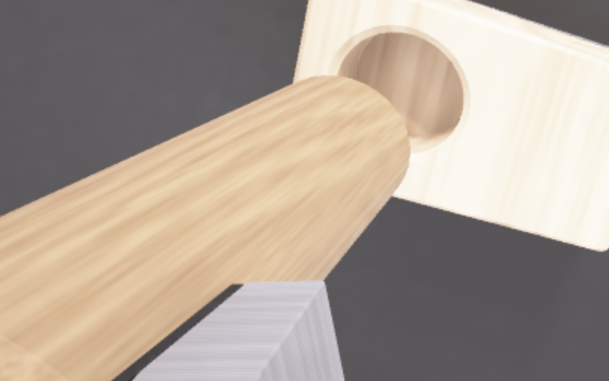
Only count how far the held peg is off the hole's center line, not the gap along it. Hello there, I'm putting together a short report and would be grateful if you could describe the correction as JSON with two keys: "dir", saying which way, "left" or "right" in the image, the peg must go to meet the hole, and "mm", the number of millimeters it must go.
{"dir": "right", "mm": 5}
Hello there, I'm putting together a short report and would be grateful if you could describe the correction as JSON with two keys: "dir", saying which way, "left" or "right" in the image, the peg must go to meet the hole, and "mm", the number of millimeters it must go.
{"dir": "right", "mm": 5}
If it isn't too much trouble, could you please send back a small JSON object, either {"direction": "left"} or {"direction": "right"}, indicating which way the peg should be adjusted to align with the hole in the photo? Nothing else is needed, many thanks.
{"direction": "right"}
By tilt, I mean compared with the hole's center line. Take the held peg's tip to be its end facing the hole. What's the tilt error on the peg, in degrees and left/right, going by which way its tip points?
3° right
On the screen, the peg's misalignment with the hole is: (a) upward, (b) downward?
(b) downward
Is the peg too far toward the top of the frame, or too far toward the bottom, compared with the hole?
Too far toward the bottom
